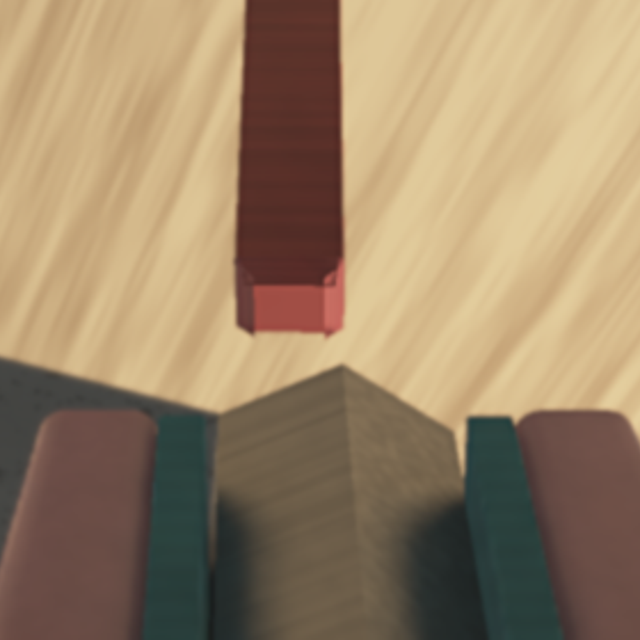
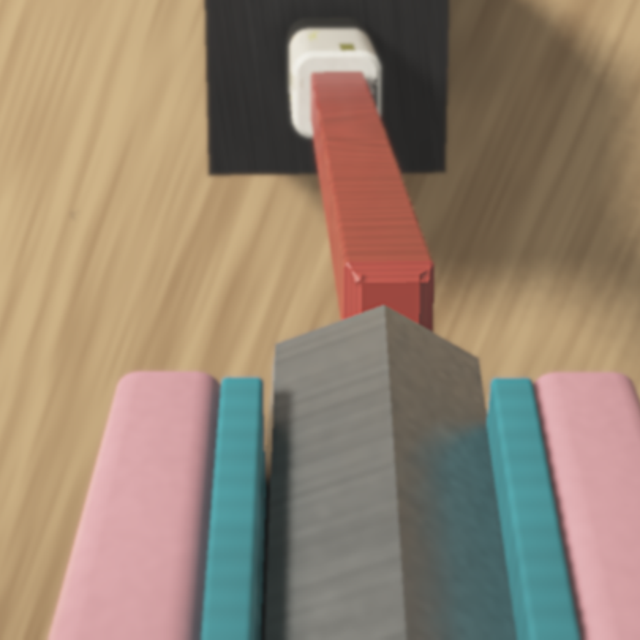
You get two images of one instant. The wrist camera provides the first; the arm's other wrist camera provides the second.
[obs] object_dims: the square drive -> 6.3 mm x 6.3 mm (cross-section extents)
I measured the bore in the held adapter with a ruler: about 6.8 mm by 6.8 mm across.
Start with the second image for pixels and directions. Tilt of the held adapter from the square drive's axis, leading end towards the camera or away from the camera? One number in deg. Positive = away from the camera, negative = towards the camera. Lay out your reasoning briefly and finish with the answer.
Leading end at (370,391)
10 mm back along its center line: (376,515)
If it were straight, that would be at (384,465)
The difference has a component of 52.4 px away from the camera
At about 16.59 px/mm, that's 52.4 / 16.59 = 3.2 mm
Its back end leans asin(3.2 / 10) = 19° that way, so its leading end points towards the camera
Final answer: -19

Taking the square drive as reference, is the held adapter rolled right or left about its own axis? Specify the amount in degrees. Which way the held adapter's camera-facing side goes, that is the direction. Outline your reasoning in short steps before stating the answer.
Across its leading end, its midline runs from (272,424) to (471,356)
Matched to the square drive, that would run from (262,391) to (478,391)
So it's rolled about 25° left
Final answer: left, 25 degrees

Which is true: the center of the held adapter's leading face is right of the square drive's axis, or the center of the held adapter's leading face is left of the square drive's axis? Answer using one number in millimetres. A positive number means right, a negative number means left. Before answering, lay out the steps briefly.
Leading end at (370,391), square drive at (390,310)
Gap along the axis ≈ 12.3 mm
Pushed straight on, it lands at (357,320)
Its miss has a component of 34.3 px left
Scale that way ≈ 14.41 px/mm
Offset = 34.3 / 14.41 = 2.4 mm
Final answer: -2.4

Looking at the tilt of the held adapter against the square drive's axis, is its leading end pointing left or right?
right
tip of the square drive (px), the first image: (289,309)
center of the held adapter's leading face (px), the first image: (330,477)
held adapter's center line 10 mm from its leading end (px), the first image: (338,596)
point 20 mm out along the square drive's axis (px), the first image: (285,612)
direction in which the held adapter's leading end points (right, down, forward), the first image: [0.06, -0.33, 0.94]
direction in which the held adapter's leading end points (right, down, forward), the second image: [0.00, -0.55, 0.83]
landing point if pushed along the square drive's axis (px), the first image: (329,301)

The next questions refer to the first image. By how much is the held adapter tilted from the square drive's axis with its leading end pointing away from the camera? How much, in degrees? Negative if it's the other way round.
19

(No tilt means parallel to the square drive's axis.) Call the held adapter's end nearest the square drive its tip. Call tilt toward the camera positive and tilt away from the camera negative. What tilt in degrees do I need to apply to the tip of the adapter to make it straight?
+19°

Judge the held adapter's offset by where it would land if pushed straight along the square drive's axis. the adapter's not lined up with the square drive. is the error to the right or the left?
to the right

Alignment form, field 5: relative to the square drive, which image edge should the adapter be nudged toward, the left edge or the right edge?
Left edge
